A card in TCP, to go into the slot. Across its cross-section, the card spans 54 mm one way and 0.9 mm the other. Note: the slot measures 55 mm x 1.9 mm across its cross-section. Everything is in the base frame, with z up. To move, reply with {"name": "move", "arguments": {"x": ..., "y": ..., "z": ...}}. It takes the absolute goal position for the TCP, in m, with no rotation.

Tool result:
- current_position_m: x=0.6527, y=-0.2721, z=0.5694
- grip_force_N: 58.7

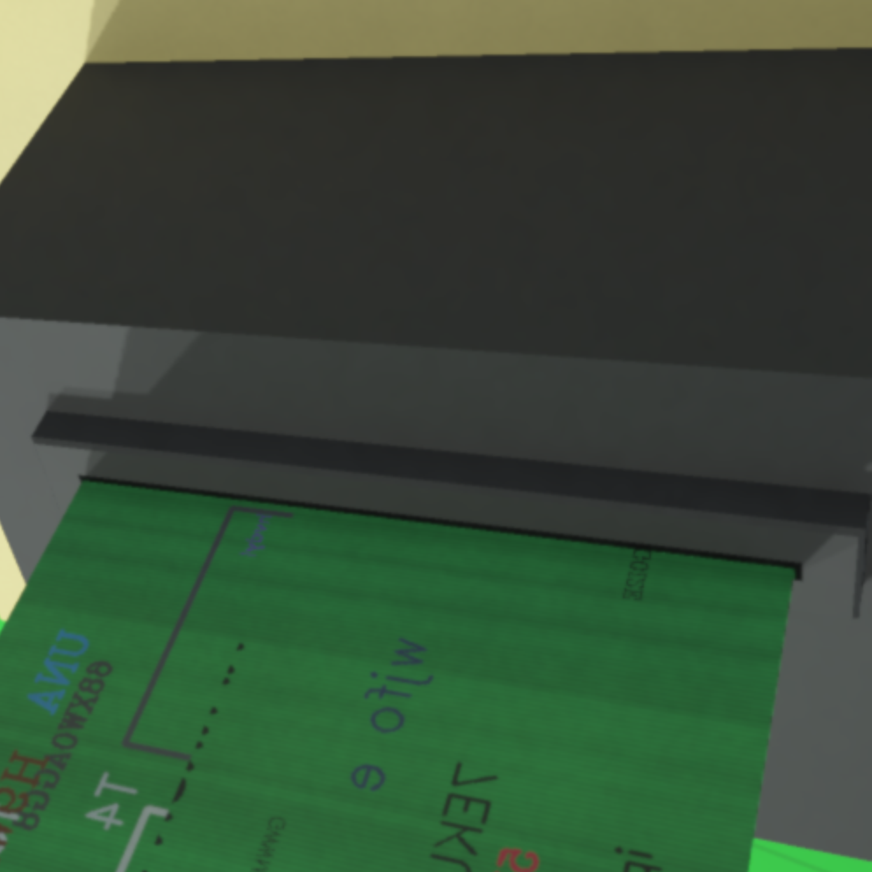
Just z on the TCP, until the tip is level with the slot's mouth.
{"name": "move", "arguments": {"x": 0.6527, "y": -0.2721, "z": 0.5692}}
